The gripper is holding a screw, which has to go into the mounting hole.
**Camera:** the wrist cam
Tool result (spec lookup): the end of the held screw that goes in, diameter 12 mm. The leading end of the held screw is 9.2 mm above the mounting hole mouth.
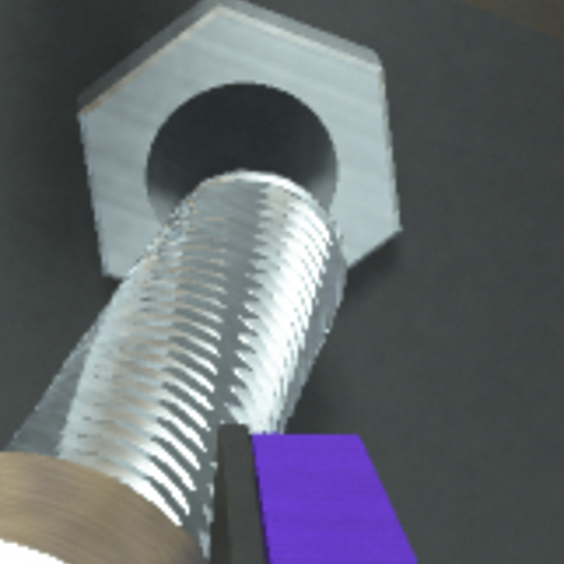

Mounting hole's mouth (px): (241, 174)
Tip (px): (255, 259)
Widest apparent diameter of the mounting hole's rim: 193 px
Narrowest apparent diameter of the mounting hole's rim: 180 px
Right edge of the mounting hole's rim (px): (336, 153)
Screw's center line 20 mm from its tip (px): (189, 374)
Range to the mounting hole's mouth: 16.4 cm
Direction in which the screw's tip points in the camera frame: [0.23, -0.31, 0.92]
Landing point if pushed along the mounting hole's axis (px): (244, 208)
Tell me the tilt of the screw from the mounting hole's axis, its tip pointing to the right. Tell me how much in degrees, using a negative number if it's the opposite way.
14
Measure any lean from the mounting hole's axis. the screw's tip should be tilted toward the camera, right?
yes
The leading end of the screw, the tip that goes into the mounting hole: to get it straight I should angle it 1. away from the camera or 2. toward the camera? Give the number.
2
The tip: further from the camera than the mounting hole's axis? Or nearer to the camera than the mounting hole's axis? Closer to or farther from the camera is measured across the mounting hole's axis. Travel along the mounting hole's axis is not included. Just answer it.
Further
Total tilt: 15°
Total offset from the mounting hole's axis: 2.4 mm
